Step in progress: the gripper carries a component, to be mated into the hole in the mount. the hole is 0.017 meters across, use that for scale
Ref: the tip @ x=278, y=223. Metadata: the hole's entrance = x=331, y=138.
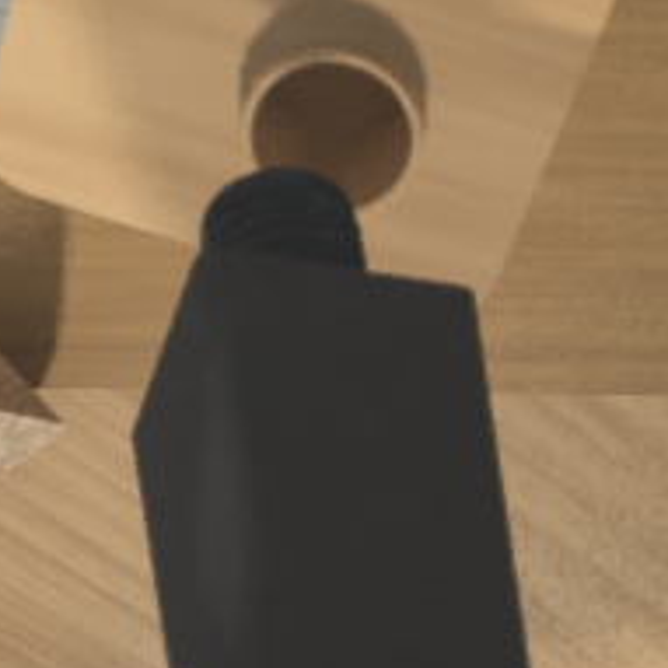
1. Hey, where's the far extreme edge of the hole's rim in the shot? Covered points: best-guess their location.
x=317, y=210

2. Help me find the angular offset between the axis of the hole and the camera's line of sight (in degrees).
23.2

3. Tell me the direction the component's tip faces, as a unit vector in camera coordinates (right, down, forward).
[-0.17, -0.69, 0.70]

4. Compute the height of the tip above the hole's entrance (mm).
12

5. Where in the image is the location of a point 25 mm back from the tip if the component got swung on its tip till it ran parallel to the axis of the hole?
x=251, y=351

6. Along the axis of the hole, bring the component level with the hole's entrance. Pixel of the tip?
x=288, y=172

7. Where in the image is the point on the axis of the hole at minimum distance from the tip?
x=323, y=188

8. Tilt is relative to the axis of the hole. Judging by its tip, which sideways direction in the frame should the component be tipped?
Right

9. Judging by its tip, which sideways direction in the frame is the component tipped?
Left

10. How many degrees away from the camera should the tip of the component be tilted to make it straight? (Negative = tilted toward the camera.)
13.9°

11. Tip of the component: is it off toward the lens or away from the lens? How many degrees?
Toward the lens, 13.9°

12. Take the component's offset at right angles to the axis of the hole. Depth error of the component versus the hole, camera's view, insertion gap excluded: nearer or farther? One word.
farther
